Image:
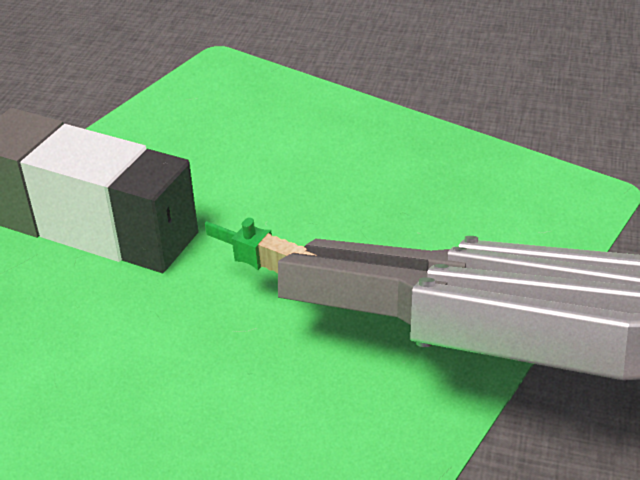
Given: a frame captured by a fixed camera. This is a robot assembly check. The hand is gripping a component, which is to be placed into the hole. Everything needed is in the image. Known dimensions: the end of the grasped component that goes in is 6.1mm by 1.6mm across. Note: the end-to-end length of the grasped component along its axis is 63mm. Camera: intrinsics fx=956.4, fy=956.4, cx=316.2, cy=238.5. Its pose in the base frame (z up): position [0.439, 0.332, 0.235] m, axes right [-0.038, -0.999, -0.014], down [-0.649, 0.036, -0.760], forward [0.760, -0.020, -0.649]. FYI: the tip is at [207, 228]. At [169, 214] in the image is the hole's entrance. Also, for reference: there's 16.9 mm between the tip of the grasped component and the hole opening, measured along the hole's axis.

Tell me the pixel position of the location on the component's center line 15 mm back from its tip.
[243, 242]
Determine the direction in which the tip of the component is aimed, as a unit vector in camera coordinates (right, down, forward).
[-0.86, -0.32, 0.40]
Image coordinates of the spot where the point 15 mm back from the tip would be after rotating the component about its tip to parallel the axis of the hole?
[245, 239]
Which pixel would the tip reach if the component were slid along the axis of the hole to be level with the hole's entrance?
[164, 215]
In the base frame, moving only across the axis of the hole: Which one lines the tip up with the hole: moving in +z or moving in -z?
-z
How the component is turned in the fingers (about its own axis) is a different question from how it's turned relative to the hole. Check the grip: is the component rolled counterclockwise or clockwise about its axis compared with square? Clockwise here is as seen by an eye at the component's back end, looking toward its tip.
counterclockwise
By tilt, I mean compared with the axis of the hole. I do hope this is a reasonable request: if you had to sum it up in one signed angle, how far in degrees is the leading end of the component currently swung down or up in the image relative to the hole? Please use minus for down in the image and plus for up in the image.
+4°
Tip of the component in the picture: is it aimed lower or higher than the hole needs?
higher
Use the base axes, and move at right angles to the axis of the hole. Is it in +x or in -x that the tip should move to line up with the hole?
+x
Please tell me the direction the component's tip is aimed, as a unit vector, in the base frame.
[0.54, 0.84, -0.01]
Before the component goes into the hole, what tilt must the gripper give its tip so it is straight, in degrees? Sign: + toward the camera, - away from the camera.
+4°
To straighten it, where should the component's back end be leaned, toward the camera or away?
It should be leaned away from the camera.
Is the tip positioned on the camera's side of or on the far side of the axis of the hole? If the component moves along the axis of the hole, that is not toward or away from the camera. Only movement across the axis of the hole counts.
camera's side
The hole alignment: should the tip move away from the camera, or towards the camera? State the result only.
away
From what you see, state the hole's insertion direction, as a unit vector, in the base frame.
[0.45, 0.89, 0.00]
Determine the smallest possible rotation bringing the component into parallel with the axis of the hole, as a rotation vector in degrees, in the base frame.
[0, 0, 6]
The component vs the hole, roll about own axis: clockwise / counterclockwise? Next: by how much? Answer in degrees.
3 deg counterclockwise
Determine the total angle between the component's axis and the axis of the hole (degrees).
6
